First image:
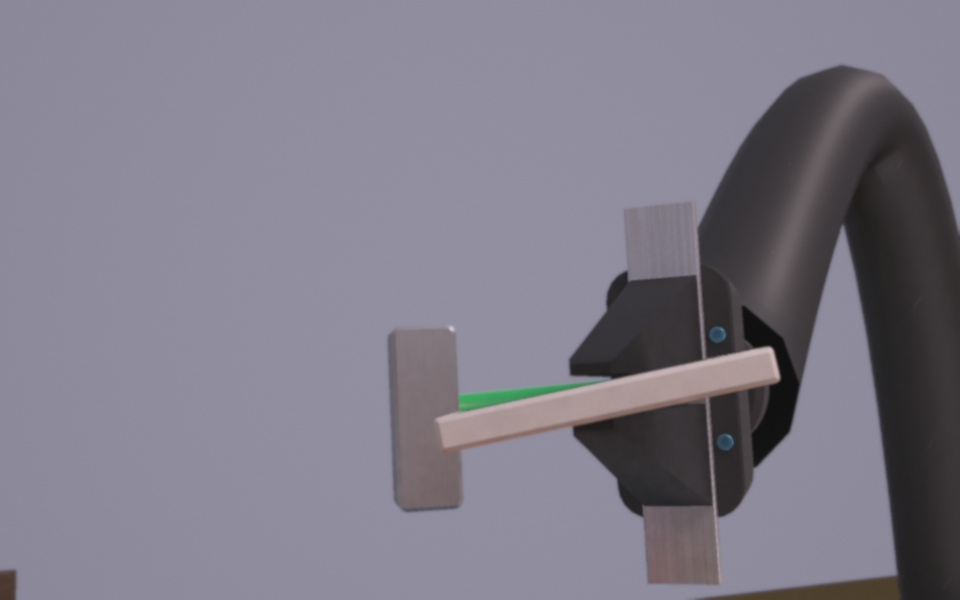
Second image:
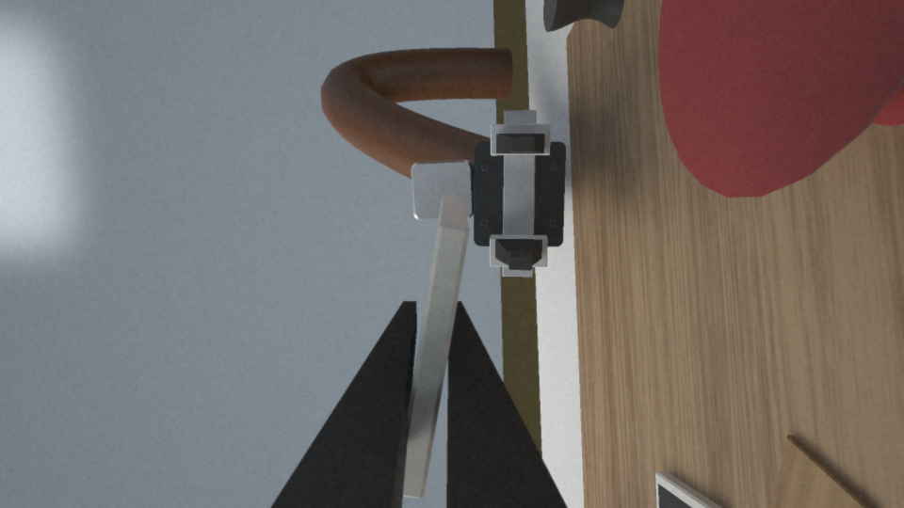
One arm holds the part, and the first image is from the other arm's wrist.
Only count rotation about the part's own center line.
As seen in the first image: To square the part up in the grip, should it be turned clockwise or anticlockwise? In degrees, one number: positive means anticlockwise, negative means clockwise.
-9
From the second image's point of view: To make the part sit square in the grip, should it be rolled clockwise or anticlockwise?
anticlockwise
